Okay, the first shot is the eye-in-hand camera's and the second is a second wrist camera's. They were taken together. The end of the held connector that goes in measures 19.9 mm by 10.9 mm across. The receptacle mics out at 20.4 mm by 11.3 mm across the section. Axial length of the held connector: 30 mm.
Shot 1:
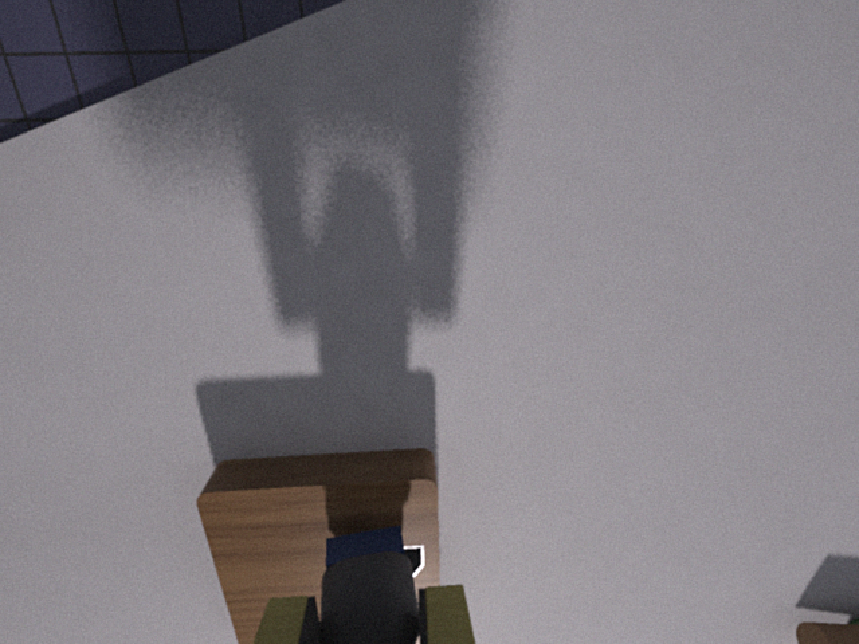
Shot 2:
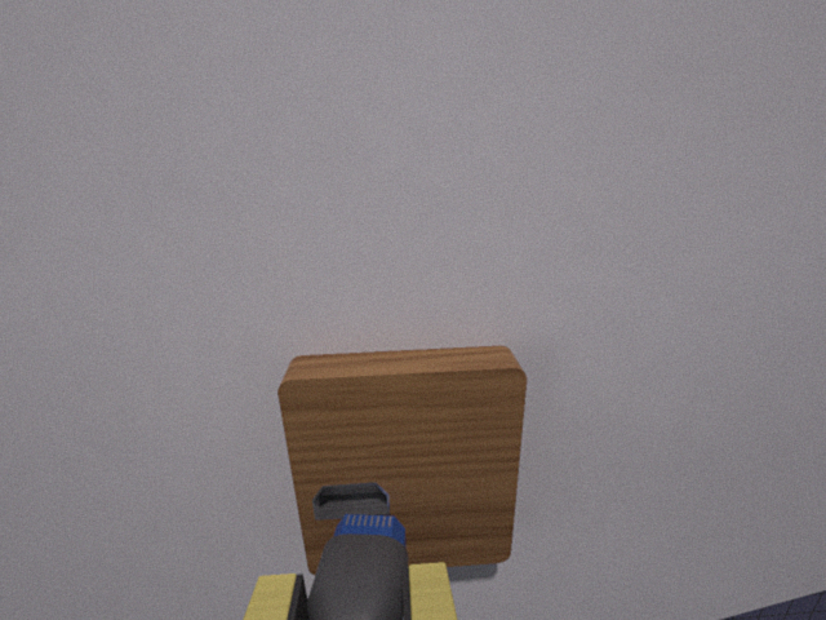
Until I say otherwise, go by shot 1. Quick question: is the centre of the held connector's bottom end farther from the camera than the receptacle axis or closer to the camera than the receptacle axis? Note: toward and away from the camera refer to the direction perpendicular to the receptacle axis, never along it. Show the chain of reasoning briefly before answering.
Shot 1: leading end at [365, 544], receptacle at [386, 563]
Shot 2: leading end at [371, 529], receptacle at [351, 501]
Let g be the gap along the axis, d the offset away from shot 1's camera, and s the offset to the right in shot 1
s ≈ -6.2 mm
In shot 1 it looks -4.6 mm out along the axis: 0.78 g + 0.62 d + 0.02 s = -4.6
In shot 2 it looks 7.1 mm out along the axis: 0.73 g - 0.68 d + 0.03 s = 7.1
Solving: g = 1.5 mm, d = -9.1 mm
Final answer: Closer

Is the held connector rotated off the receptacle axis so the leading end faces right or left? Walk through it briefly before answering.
Leading end at [365, 544]
20 mm back along its center line: [370, 620]
If it were straight, that would be at [358, 618]
The difference has a component of 11.7 px right
At about 4.32 px/mm, that's 11.7 / 4.32 = 2.7 mm
Its rear end leans asin(2.7 / 20) = 8° that way, so its leading end points left
Final answer: Left
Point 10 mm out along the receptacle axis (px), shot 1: [385, 597]
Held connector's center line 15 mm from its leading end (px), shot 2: [361, 577]
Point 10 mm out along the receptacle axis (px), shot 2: [347, 531]
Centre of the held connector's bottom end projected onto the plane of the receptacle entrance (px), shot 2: [371, 525]
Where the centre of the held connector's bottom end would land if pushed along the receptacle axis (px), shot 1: [366, 540]
